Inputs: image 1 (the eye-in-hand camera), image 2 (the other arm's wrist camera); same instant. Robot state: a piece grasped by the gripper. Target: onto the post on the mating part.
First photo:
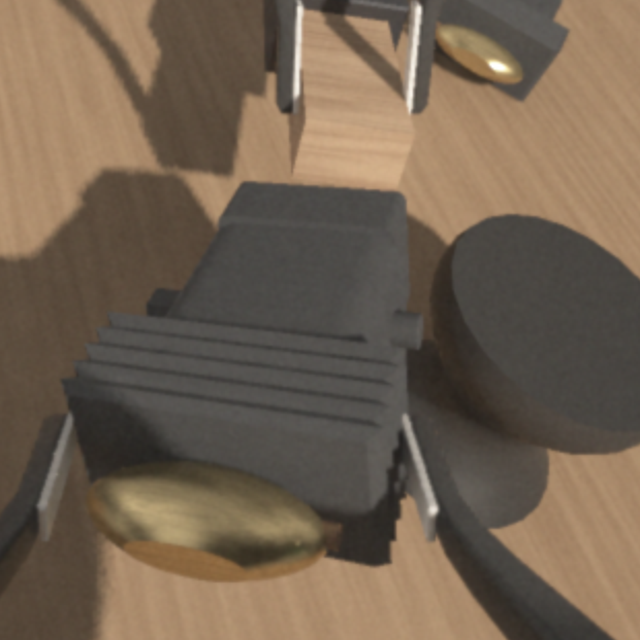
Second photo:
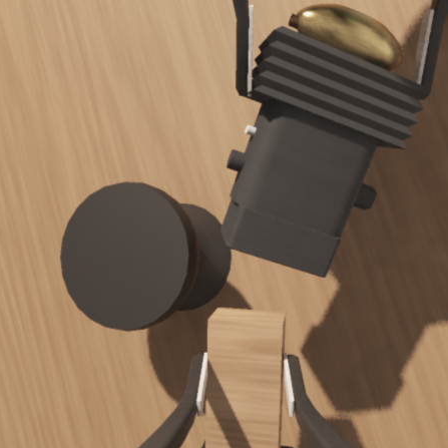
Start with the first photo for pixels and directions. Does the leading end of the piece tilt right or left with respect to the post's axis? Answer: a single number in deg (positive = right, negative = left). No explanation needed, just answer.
17
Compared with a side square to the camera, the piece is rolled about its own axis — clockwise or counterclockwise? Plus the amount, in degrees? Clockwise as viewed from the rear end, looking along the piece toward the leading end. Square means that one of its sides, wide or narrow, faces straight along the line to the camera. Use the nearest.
counterclockwise, 23°
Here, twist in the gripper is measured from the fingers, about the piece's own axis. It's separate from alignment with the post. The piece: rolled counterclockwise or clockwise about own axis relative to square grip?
counterclockwise
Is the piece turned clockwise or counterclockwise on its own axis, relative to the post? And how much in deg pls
counterclockwise, 17°
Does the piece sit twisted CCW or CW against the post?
It sits twisted 17° CCW.
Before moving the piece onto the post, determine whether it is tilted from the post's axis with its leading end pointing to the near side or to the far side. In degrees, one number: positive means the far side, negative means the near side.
8
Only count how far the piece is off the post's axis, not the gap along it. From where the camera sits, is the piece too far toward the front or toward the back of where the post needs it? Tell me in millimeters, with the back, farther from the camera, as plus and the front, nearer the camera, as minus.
+4 mm
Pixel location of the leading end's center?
(324, 239)
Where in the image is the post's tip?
(352, 156)
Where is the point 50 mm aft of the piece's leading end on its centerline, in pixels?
(230, 456)
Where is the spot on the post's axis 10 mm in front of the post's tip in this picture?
(357, 190)
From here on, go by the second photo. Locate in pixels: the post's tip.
(248, 315)
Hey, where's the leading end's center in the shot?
(270, 252)
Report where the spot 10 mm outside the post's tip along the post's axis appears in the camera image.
(249, 279)
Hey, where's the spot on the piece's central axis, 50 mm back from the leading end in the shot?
(335, 78)
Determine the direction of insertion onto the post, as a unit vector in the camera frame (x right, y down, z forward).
[-0.03, 0.99, 0.11]
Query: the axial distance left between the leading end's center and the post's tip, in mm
17 mm
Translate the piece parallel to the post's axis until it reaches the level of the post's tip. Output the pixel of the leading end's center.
(268, 311)
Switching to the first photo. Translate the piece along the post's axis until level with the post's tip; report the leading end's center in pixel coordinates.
(319, 179)
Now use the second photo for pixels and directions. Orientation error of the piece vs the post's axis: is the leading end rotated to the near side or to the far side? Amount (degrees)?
far side, 4°
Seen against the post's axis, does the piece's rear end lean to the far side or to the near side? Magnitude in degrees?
near side, 4°
